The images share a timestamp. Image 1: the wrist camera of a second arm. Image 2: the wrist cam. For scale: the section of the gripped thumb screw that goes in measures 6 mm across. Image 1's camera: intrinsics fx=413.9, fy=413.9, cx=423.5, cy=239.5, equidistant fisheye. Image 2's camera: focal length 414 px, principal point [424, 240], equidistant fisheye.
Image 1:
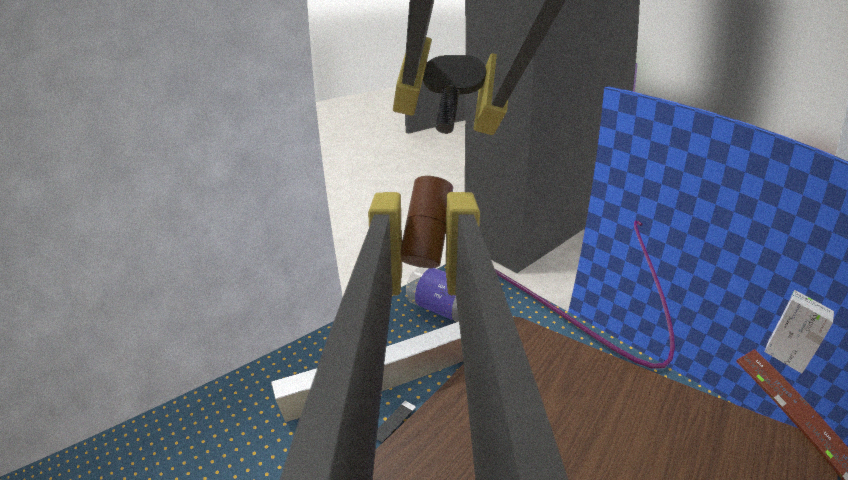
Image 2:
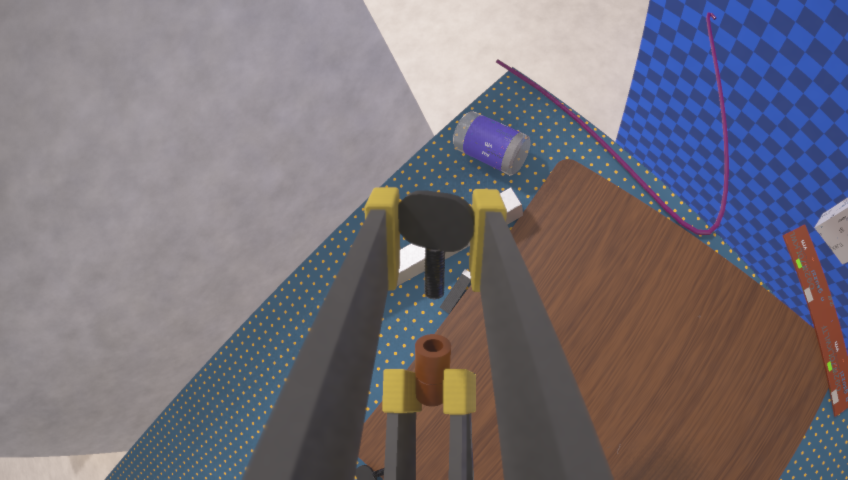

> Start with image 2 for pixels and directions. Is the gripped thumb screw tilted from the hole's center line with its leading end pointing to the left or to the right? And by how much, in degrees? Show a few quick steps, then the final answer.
Leading end at [434, 294]
30 mm back along its center line: [435, 199]
If it were straight, that would be at [436, 199]
The difference has a component of 0.5 px to the left
At about 3.78 px/mm, that's 0.5 / 3.78 = 0.1 mm
Its back end leans asin(0.1 / 30) = 0° that way
Answer: 0°

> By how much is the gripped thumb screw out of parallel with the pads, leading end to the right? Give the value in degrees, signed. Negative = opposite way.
0

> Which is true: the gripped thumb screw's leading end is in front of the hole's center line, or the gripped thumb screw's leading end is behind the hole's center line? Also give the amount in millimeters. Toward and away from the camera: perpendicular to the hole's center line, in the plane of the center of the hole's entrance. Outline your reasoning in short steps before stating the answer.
Image 2: leading end at [434, 294], hole at [433, 345]
Image 1: leading end at [444, 129], hole at [433, 185]
Let g be the gap along the axis, d the offset away from image 2's camera, and s the offset to the right in image 2
s ≈ 0.0 mm
In image 2 it looks 15.2 mm out along the axis: 0.76 g + 0.65 d = 15.2
In image 1 it looks 18.3 mm out along the axis: 0.9 g - 0.43 d - 0.04 s = 18.3
Solving: g = 20.2 mm, d = -0.3 mm
Answer: In front, 0.3 mm
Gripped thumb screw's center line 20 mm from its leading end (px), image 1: [452, 82]
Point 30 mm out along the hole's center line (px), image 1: [448, 105]
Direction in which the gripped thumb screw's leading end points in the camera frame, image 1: [-0.17, 0.94, -0.31]
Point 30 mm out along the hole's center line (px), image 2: [434, 265]
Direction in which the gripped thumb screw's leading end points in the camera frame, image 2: [0.00, 0.90, 0.44]
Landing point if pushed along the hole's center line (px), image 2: [433, 345]
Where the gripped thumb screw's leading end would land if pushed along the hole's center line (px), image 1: [433, 185]
